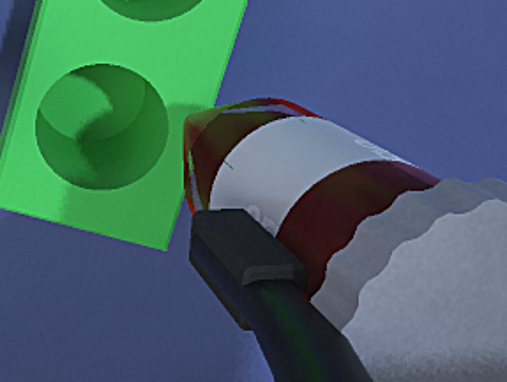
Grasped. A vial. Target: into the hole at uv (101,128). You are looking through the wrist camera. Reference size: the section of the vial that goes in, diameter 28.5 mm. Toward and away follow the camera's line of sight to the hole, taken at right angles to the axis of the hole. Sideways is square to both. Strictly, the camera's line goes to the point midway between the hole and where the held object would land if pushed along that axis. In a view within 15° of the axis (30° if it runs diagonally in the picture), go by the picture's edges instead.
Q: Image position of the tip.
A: [198, 126]
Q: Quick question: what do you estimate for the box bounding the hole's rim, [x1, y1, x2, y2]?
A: [35, 64, 168, 190]
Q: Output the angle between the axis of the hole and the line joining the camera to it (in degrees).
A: 20
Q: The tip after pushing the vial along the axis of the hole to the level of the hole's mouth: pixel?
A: [191, 116]
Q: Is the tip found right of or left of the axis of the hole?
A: Right
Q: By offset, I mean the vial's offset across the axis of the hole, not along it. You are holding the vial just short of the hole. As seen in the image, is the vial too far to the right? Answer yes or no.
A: Yes
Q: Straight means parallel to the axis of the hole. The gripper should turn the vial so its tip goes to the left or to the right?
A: So the tip goes to the right.
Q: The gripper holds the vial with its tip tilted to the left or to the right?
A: The tip is tilted to the left.
